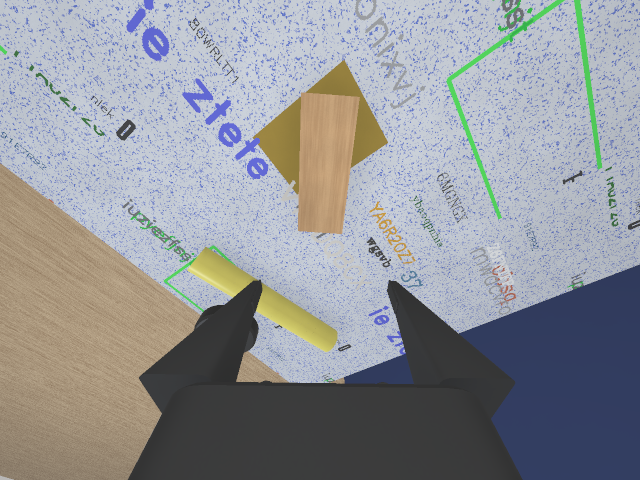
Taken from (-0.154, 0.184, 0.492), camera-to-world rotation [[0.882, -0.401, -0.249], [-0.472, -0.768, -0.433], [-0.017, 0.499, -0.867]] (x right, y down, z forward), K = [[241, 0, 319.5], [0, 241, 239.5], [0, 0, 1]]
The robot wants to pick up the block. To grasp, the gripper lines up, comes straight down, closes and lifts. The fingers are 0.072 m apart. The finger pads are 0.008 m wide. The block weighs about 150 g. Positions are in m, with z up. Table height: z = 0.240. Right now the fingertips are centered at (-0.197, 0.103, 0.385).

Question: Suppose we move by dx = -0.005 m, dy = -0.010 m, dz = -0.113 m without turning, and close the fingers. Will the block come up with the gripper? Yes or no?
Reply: Yes
